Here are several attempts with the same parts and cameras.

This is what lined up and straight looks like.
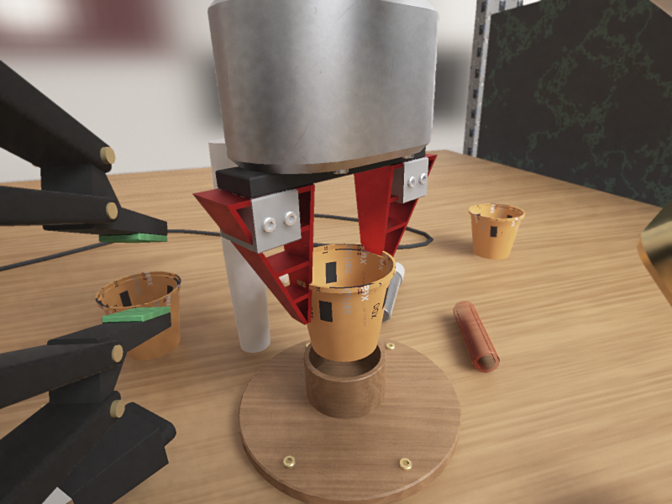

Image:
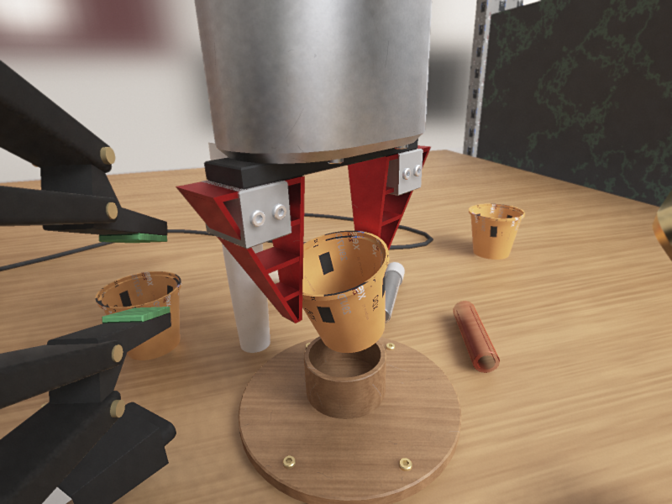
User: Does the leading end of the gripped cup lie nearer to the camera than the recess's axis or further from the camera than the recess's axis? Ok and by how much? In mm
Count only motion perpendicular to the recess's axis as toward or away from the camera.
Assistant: Further, 3.7 mm

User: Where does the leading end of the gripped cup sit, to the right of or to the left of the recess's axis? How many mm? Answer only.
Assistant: Right, 3.8 mm

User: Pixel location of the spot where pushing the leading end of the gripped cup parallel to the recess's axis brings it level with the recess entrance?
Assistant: (352, 348)
